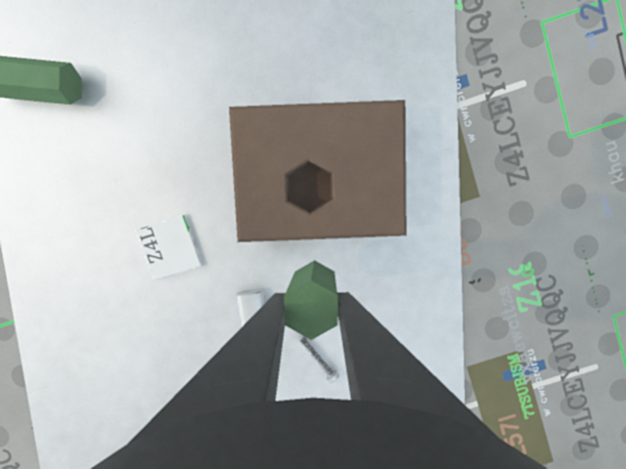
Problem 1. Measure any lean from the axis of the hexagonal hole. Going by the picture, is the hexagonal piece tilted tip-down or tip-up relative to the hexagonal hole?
tip-down

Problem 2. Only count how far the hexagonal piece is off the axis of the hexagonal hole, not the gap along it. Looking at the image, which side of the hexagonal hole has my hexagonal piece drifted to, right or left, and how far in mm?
Right, 2.3 mm

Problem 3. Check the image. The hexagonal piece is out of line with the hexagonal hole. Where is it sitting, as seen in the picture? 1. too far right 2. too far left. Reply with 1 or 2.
1

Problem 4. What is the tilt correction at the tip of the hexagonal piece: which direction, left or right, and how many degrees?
Left, 2°

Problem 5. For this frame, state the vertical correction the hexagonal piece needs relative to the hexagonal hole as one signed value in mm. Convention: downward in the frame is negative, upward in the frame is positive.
+42.1 mm

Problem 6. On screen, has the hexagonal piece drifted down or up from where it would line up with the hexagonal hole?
Down
